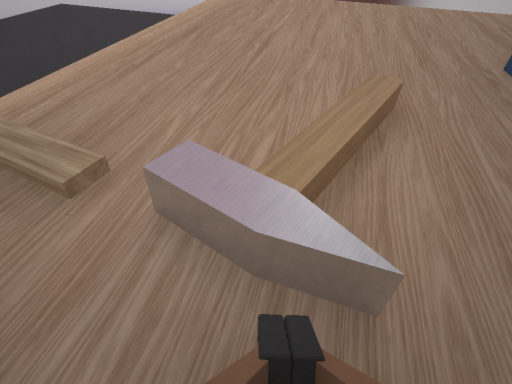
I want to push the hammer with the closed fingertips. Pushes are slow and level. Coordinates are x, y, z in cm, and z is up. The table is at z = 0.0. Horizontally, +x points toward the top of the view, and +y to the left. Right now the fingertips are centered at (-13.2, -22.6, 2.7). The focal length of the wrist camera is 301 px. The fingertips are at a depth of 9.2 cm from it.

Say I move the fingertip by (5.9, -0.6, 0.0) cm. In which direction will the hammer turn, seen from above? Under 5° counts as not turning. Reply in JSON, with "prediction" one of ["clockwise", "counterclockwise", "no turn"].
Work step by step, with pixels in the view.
The push goes from (282, 348) to (287, 211).
In the view, it goes mostly up.
The center of mass is at (254, 203). Projected to the push's height, it's at (254, 187).
The push's line passes right of the center of mass.
Pushing up, right of the center of mass, turns it counterclockwise.
Answer: {"prediction": "counterclockwise"}

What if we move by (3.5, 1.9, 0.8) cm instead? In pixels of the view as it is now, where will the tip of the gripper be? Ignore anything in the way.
(227, 239)
